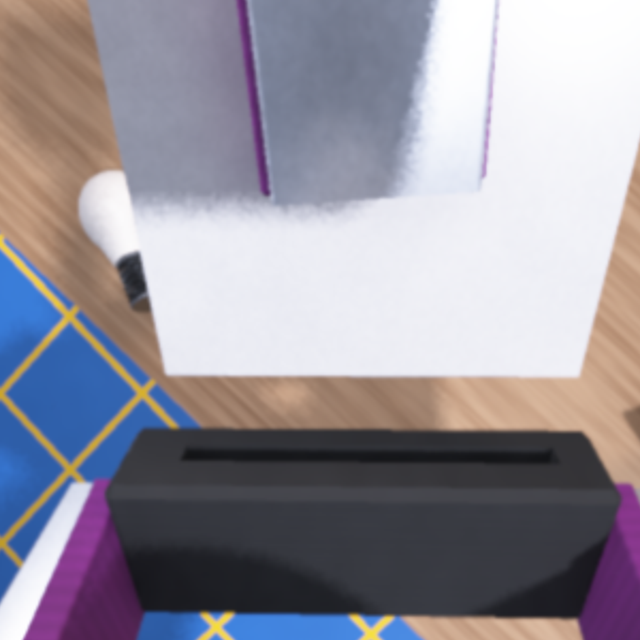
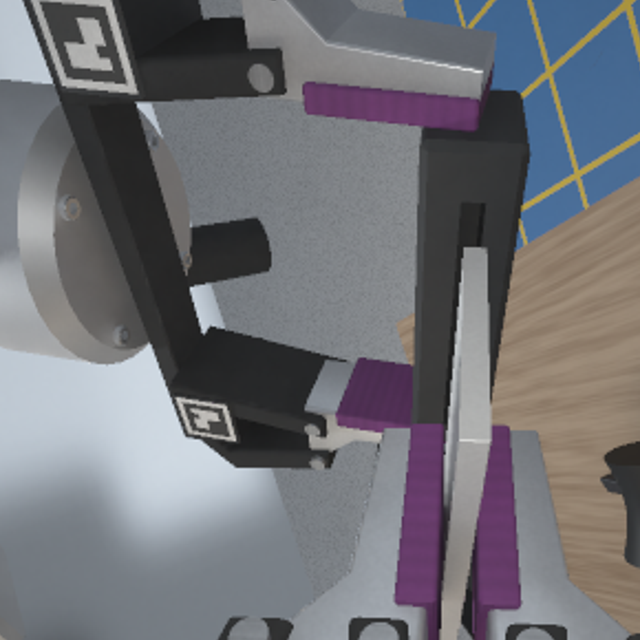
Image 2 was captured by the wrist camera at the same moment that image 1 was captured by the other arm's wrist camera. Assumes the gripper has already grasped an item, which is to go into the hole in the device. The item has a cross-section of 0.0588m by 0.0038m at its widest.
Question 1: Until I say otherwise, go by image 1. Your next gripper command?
It's lined up and straight, so guide it straight in.
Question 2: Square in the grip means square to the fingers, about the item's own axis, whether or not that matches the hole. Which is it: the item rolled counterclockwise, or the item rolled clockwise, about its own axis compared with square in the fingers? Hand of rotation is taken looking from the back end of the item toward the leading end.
Clockwise
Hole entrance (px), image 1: (368, 454)
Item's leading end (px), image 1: (370, 370)
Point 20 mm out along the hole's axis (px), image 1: (370, 335)
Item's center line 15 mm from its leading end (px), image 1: (372, 265)
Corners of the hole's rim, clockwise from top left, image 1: (186, 444), (553, 447), (560, 464), (179, 460)
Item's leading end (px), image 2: (461, 376)
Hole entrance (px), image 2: (461, 331)
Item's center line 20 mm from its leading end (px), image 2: (459, 452)
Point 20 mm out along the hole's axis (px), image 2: (459, 396)
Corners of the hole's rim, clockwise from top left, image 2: (460, 201), (486, 203), (461, 425), (442, 424)
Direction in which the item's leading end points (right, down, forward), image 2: [0.06, -0.72, 0.69]
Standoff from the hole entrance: 14 mm
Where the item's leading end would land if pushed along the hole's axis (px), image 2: (462, 332)
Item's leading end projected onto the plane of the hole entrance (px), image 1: (368, 452)
